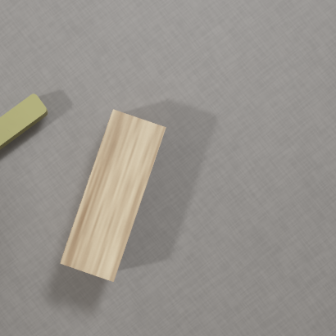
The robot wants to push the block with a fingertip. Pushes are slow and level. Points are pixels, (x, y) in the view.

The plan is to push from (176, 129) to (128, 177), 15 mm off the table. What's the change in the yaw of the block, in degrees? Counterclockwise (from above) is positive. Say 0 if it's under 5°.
20
